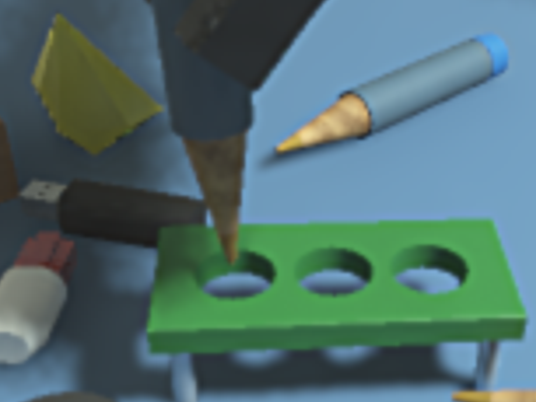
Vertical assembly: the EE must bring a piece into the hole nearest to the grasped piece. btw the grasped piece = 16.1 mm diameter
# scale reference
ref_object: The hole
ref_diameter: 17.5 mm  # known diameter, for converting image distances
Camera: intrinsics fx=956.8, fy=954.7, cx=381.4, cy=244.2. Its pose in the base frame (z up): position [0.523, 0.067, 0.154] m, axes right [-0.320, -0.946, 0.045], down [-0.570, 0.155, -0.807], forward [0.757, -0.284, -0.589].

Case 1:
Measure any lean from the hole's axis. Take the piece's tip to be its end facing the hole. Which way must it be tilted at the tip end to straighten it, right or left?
left
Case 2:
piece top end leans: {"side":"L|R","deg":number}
{"side":"L","deg":3.4}
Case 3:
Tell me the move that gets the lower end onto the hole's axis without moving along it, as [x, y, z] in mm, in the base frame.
[1.0, -0.9, 0.0]
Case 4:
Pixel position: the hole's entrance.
(235, 274)
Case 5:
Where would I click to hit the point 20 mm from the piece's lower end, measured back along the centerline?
(220, 178)
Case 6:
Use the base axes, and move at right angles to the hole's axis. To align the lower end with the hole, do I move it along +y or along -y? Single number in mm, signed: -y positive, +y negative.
0.9
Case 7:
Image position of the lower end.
(231, 261)
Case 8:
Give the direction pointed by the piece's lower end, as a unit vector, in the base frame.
[-0.09, -0.04, -1.00]
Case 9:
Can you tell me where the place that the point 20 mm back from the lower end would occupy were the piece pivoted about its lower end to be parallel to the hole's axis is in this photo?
(226, 182)
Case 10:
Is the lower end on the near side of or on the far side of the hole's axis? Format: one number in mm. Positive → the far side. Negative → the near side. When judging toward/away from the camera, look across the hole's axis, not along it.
-1.2
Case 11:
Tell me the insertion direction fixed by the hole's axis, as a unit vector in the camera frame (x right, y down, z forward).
[-0.04, 0.81, 0.59]
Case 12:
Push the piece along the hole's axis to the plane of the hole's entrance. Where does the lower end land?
(232, 277)
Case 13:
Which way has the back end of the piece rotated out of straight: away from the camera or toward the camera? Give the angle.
Away from the camera, 4.5°
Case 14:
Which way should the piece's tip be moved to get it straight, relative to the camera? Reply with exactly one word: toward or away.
away
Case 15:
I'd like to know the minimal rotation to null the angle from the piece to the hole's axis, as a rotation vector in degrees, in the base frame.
[3, -5, 0]
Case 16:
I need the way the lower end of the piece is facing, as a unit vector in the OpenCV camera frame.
[0.03, 0.85, 0.53]
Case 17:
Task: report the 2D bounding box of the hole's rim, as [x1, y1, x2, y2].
[194, 250, 275, 299]
